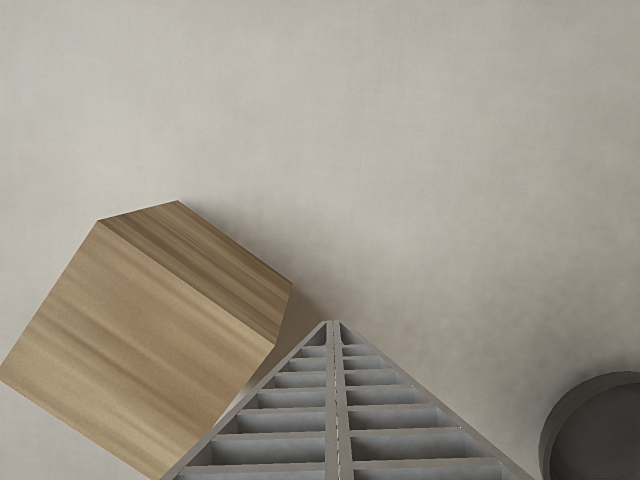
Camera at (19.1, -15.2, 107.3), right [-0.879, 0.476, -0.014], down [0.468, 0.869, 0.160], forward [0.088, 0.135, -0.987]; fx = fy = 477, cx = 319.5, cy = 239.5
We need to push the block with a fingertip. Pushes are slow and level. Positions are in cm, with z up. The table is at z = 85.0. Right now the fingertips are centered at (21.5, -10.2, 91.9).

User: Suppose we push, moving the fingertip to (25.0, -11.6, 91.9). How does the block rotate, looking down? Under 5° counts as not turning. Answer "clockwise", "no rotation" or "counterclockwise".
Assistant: no rotation
